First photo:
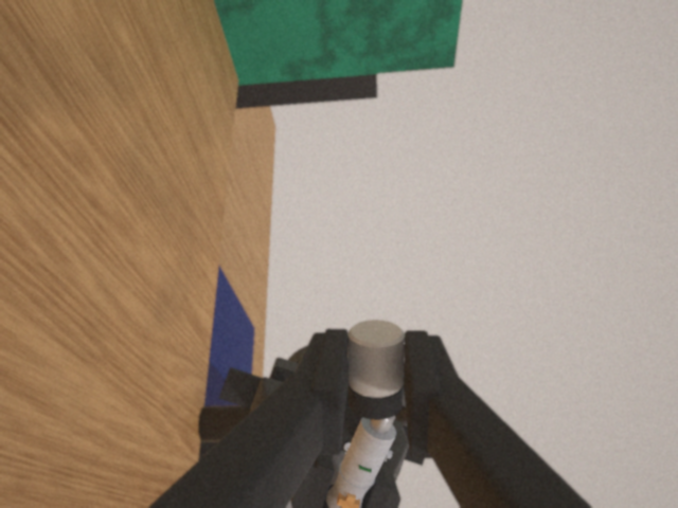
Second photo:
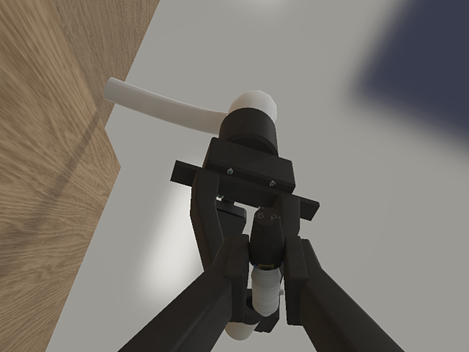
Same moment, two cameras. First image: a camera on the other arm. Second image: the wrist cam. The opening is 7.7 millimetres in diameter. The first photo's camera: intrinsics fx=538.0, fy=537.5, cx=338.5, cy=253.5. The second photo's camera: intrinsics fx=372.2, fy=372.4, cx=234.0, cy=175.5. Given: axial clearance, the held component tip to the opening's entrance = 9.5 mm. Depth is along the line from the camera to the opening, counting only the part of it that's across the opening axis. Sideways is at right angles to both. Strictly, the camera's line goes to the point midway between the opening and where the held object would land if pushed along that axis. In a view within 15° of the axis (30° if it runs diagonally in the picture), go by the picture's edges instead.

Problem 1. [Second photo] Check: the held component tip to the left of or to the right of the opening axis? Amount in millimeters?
7.0 mm right
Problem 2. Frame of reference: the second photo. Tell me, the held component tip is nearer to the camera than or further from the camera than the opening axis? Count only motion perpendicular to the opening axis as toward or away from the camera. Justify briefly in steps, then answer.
The second photo: tip at (265, 310), opening at (252, 302)
The first photo: tip at (385, 412), opening at (375, 403)
Let g be the gap along the axis, d the offset away from the second photo's camera, and s the offset to the right in the second photo
s ≈ 7.0 mm
In the second photo it looks 0.7 mm out along the axis: 0.61 g + 0.79 d - 0.02 s = 0.7
In the first photo it looks 2.8 mm out along the axis: 0.82 g + 0.5 d - 0.26 s = 2.8
Solving: g = 9.4 mm, d = -6.2 mm
Answer: nearer
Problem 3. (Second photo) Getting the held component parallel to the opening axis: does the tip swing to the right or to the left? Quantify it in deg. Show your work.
Tip at (265, 310)
50 mm back along its center line: (266, 236)
If it were straight, that would be at (312, 242)
The difference has a component of 40.6 px to the left
At about 2.67 px/mm, that's 40.6 / 2.67 = 15.2 mm
Its rear end leans asin(15.2 / 50) = 18° that way, so its tip points to the right
Answer: 18° left
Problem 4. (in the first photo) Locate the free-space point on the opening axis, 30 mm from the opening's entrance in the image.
(374, 484)
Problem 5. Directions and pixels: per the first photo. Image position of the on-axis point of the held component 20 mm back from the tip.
(363, 459)
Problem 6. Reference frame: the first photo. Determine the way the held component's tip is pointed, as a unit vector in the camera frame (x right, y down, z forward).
[0.34, -0.88, -0.34]
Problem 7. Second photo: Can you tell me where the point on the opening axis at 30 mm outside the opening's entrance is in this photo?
(275, 267)
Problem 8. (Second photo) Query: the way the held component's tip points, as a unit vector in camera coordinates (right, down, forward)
[0.04, 0.78, 0.62]
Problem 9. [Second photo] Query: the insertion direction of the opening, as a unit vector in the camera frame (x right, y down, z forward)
[-0.31, 0.74, 0.60]
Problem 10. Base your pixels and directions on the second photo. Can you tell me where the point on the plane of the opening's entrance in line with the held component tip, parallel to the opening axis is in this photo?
(258, 320)
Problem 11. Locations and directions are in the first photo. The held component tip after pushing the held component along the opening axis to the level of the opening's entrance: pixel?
(385, 386)
